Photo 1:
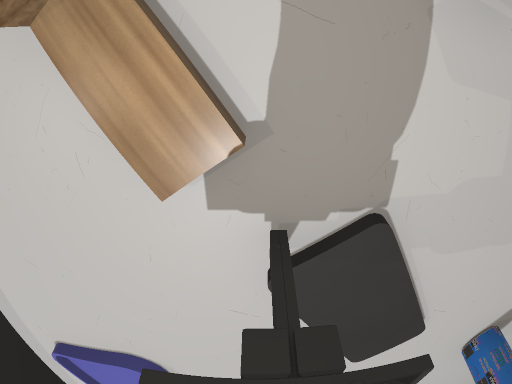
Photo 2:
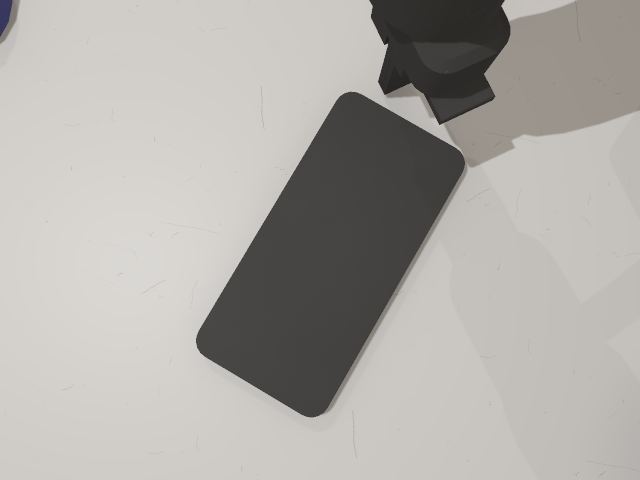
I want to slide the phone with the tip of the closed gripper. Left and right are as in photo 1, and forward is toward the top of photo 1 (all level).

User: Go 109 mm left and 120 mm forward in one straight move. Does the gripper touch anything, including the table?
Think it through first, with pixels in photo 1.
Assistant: Path of the gripper's tip: (277, 241) to (46, 19)
Height above the table: 4 mm to 4 mm
After 45 mm, a finger hits the stepped block at (199, 176).
Answer: Yes.
